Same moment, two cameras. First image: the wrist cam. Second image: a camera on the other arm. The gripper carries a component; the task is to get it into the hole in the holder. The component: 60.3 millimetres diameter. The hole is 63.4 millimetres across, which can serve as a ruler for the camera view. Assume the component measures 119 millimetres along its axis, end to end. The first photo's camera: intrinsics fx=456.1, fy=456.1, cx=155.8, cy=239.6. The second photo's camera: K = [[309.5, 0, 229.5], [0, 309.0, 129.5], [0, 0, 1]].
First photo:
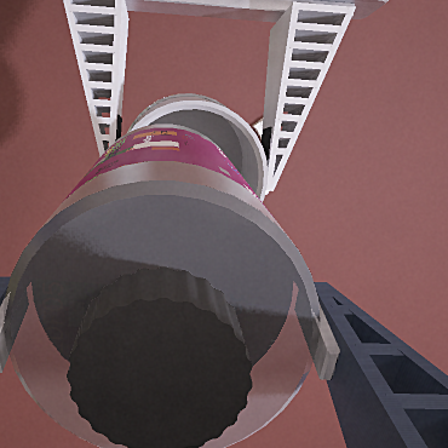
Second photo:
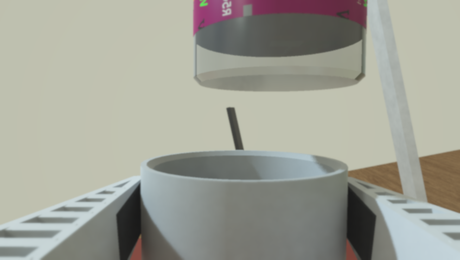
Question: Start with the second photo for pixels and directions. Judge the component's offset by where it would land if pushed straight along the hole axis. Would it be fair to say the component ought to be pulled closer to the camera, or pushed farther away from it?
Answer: pulled

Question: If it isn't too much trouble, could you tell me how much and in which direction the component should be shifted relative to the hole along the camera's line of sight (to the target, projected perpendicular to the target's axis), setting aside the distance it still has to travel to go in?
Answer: 4.1 mm toward the camera

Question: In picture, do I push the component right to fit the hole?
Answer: No

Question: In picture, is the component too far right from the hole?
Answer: Yes
